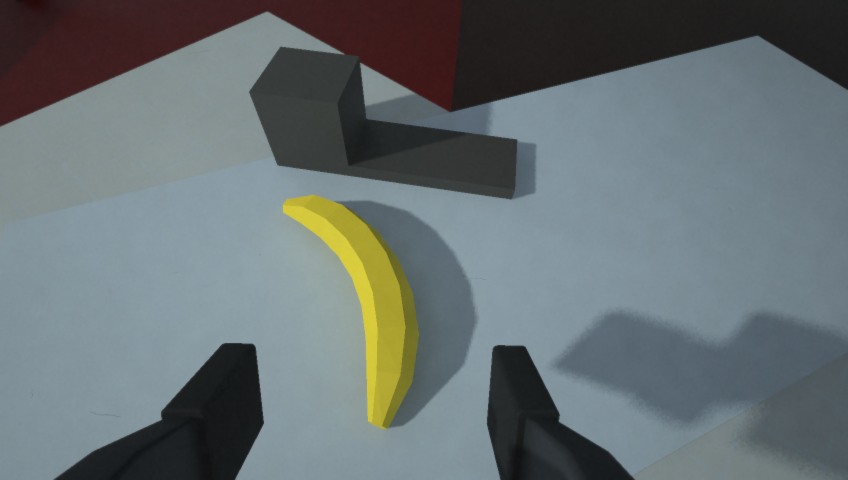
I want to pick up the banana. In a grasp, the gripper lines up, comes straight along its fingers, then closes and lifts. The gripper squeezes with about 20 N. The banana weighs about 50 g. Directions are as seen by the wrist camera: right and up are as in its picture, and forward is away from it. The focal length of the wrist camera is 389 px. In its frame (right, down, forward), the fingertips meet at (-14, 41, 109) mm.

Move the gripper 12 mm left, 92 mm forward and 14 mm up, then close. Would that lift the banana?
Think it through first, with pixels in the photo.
Open fingertips: (313, 290) and (437, 292)
Their height above the table: 12 mm
Way in: clear.
The fingers overlap it by 29 mm from their tips.
Width at the pads: 29 mm
Once gripped, the pads press on it about 15° from head-on.
Weight: about 50 g
Center of mass: (363, 274)
The pads can hold that.
Answer: Yes.

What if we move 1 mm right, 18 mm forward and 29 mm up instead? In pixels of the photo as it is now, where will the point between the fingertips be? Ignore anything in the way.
(385, 277)
